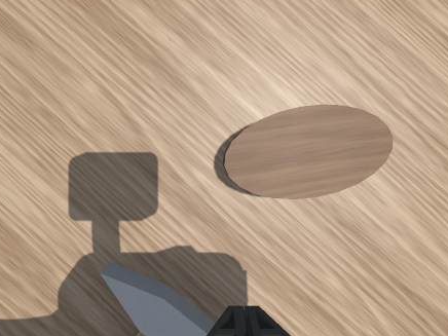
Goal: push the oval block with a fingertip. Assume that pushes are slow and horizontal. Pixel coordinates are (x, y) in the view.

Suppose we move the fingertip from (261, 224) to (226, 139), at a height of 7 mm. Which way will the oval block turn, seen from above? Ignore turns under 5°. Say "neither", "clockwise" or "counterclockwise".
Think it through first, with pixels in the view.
In the view, it goes mostly up.
The center of mass is at (302, 151).
The push's line passes left of the center of mass.
Pushing up, left of the center of mass, turns it clockwise.
Answer: clockwise
